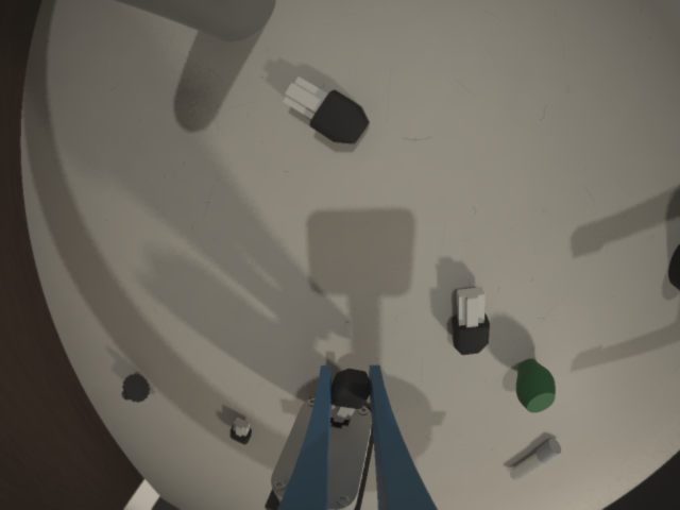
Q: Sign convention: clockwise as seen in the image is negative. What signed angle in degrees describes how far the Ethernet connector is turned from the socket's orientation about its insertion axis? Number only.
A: 12.4

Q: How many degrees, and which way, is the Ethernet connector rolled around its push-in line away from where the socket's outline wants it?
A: 12.4° counterclockwise.

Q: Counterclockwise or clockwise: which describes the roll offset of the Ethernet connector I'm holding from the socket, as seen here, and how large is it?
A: Counterclockwise, 12.4°.

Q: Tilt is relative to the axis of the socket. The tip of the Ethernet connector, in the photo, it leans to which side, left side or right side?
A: left

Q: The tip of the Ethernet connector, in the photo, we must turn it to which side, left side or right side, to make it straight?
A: right

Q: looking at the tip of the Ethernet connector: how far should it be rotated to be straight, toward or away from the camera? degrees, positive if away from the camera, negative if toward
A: -2.4°
